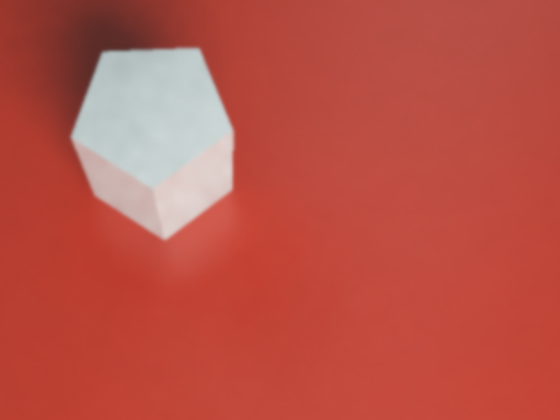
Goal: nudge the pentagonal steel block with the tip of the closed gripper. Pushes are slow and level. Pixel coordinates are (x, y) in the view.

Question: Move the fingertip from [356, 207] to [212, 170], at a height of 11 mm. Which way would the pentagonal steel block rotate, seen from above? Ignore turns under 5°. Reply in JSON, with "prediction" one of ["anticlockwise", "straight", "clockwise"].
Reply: {"prediction": "straight"}

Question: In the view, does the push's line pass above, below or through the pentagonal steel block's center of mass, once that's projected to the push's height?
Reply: Through it
